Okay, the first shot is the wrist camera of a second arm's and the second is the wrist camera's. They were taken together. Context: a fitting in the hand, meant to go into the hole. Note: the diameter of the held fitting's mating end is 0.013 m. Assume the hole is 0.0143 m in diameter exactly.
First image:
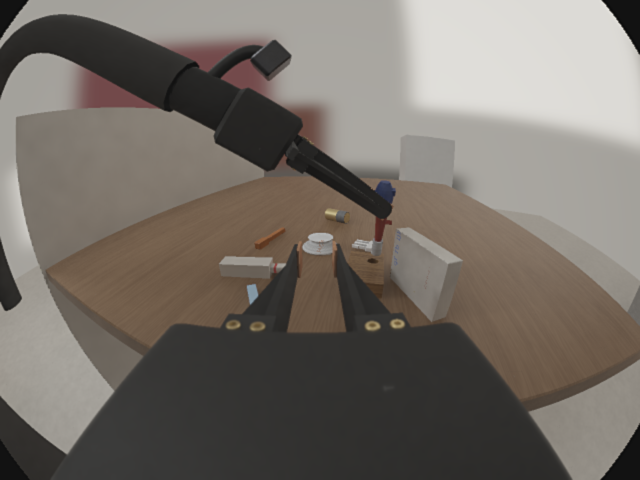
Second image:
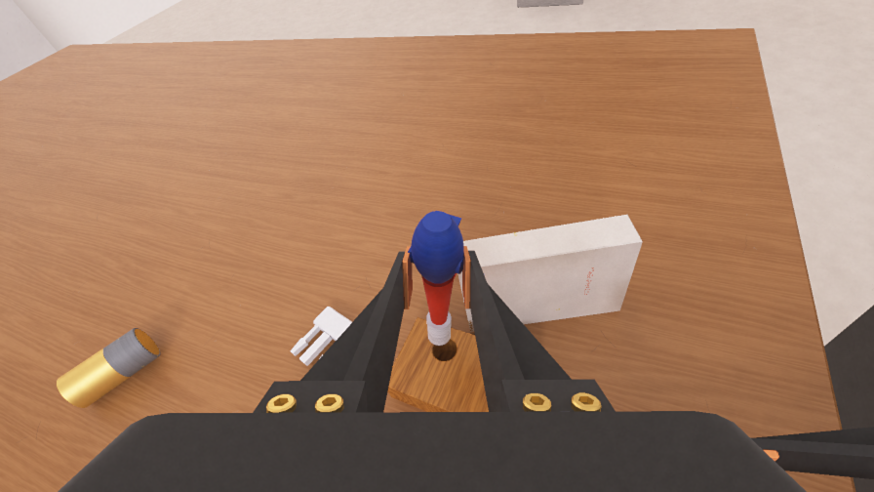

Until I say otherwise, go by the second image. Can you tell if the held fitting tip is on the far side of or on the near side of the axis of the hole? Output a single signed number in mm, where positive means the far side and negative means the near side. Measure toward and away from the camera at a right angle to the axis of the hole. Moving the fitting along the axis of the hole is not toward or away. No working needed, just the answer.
4
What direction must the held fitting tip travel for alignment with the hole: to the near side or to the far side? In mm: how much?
near side, 4 mm
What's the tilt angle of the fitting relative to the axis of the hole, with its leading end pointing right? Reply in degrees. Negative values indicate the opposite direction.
-8
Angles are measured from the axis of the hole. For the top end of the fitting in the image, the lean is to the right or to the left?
right
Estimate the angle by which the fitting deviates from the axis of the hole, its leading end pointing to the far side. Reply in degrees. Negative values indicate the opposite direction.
3
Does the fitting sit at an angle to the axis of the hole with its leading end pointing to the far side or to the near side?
far side
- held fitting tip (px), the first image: (375, 253)
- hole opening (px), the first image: (372, 260)
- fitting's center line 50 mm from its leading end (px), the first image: (381, 217)
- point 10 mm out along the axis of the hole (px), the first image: (373, 253)
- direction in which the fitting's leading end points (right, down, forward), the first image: [0.01, 0.86, 0.51]
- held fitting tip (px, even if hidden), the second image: (439, 335)
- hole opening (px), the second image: (444, 349)
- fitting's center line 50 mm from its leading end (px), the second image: (438, 285)
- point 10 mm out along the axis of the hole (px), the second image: (441, 340)
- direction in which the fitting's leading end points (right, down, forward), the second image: [0.02, 0.65, 0.76]
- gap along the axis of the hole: 9 mm
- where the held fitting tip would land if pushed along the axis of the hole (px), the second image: (441, 343)
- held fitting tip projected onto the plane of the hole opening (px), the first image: (375, 260)
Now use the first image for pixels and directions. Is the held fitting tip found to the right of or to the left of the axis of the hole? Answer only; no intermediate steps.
right
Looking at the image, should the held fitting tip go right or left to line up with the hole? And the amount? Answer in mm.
left, 3 mm
